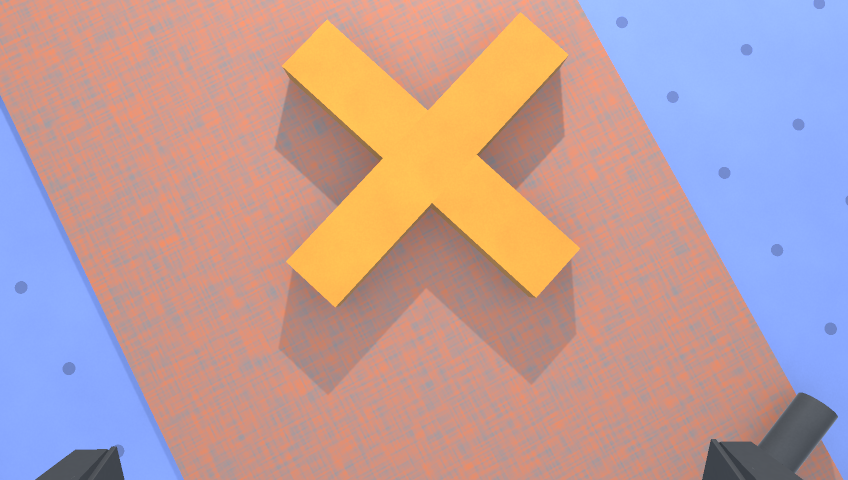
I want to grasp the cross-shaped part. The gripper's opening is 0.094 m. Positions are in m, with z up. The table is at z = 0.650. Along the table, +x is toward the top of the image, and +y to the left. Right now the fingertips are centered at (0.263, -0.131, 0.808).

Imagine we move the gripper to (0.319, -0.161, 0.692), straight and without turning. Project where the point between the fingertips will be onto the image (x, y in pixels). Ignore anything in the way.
(496, 217)

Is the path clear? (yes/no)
yes

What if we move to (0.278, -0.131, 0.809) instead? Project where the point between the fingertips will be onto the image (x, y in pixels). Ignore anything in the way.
(416, 384)
